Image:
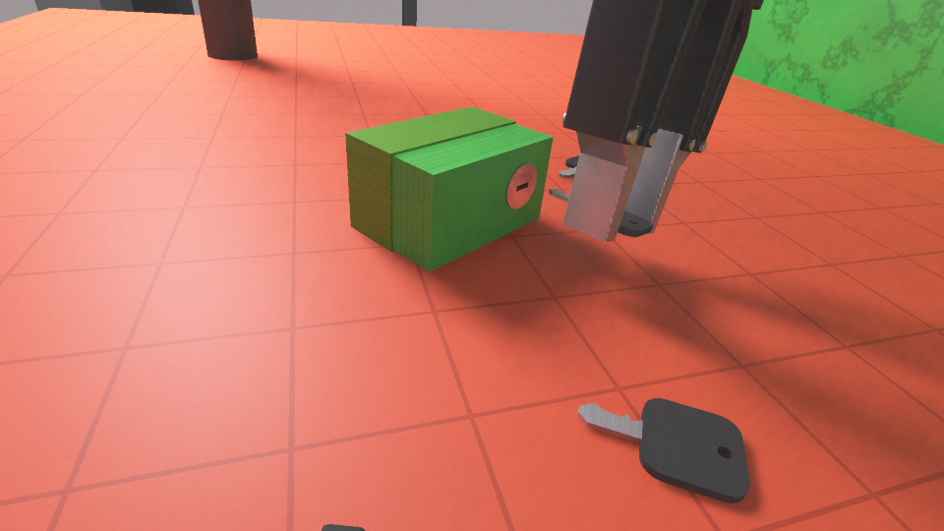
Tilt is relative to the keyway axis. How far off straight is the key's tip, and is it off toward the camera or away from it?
3°, toward the camera

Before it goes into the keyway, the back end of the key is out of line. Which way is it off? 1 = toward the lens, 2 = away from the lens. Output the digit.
2

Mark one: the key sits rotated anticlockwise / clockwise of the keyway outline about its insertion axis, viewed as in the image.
clockwise

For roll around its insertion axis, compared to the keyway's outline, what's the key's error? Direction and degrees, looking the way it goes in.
Clockwise 13°

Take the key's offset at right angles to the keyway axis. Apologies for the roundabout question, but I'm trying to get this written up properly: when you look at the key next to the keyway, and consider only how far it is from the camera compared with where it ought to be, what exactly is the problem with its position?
It's too far from the camera

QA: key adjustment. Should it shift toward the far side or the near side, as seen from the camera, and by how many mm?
Near side, 3.6 mm

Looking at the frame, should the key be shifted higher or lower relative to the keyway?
Lower

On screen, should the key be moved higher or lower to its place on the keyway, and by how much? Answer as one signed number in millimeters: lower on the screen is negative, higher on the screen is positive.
-3.2 mm

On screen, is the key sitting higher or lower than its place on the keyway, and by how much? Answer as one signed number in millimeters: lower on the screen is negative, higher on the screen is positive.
+3.2 mm
